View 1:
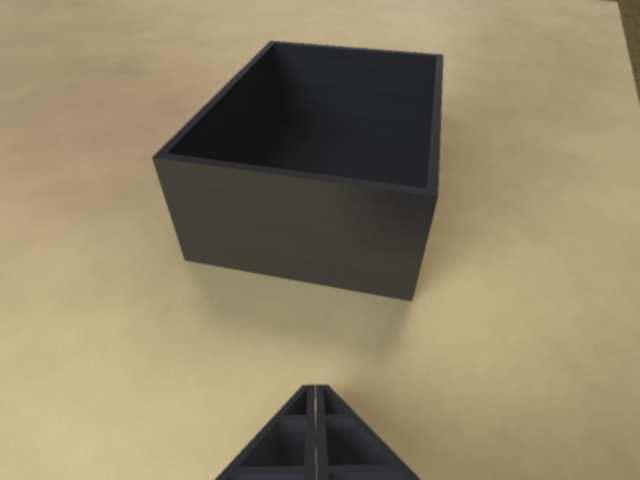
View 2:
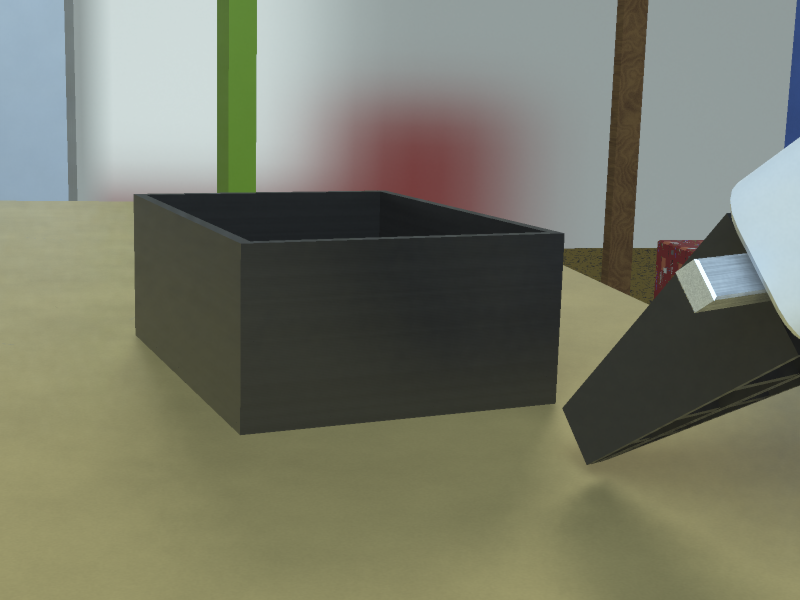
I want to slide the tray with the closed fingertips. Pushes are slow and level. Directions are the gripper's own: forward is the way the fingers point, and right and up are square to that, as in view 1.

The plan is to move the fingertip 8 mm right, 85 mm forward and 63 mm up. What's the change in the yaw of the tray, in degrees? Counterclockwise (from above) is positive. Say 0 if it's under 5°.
0

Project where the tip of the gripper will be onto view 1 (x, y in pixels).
(329, 207)

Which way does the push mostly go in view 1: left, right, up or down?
up

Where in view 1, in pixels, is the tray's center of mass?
(327, 158)

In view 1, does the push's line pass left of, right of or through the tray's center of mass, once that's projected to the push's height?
Through it
